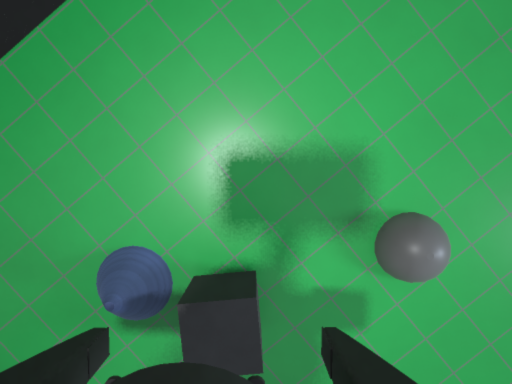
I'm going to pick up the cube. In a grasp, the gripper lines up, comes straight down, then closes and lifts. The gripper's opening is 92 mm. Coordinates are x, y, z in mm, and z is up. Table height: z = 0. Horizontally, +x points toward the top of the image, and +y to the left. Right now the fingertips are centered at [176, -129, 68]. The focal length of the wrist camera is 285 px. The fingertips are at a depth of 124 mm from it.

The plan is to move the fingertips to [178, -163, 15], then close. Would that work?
No

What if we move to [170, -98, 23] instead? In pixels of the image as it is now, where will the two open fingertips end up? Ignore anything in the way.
[96, 306] and [251, 306]
